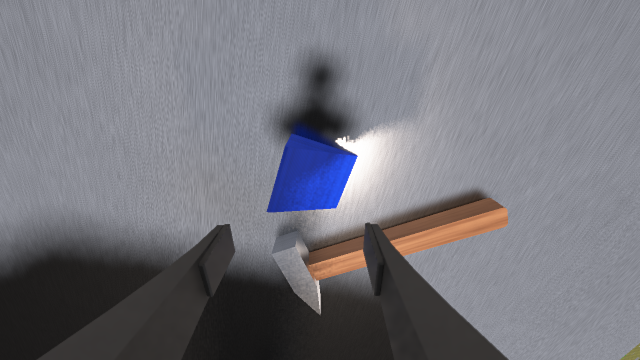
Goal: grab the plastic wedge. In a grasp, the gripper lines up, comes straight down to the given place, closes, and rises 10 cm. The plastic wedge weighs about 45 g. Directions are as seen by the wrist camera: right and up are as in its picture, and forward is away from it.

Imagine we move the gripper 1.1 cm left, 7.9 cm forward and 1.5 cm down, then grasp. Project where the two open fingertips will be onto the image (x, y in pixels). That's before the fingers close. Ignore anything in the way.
(258, 231) and (330, 230)

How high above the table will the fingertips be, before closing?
2.3 cm

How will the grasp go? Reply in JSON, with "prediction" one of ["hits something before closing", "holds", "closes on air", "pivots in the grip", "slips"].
{"prediction": "closes on air"}

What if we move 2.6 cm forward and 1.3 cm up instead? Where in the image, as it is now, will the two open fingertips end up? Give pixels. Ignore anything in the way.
(251, 200) and (354, 199)

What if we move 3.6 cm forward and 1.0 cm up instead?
(256, 205) and (351, 204)

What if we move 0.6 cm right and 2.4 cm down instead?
(247, 293) and (378, 293)

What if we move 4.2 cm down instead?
(233, 336) and (363, 336)

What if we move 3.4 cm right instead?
(313, 237) and (444, 236)

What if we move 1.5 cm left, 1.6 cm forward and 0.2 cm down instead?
(215, 233) and (327, 232)

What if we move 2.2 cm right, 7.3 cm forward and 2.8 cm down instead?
(300, 250) and (375, 249)

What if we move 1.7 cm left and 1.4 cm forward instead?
(207, 230) and (321, 229)
